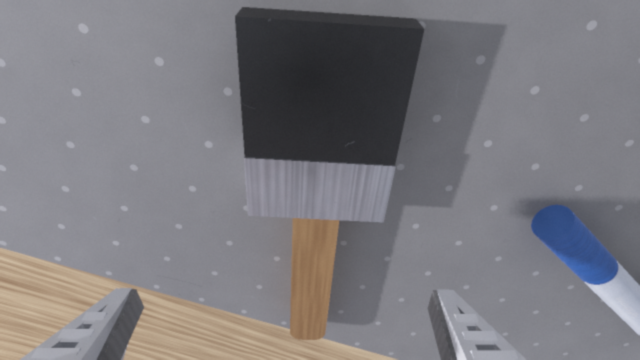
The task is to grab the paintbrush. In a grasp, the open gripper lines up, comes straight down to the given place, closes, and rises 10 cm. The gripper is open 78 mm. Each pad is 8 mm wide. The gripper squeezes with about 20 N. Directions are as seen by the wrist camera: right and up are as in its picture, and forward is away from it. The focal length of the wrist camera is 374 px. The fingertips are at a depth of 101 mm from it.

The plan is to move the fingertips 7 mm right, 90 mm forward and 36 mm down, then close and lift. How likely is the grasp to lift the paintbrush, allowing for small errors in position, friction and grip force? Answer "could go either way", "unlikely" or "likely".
likely

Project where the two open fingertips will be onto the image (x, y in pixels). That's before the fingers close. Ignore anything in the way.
(239, 311) and (391, 312)

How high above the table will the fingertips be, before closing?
5 mm

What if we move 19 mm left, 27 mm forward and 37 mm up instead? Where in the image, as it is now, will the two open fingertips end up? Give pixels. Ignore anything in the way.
(124, 164) and (351, 165)

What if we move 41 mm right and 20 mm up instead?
(293, 225) and (583, 226)
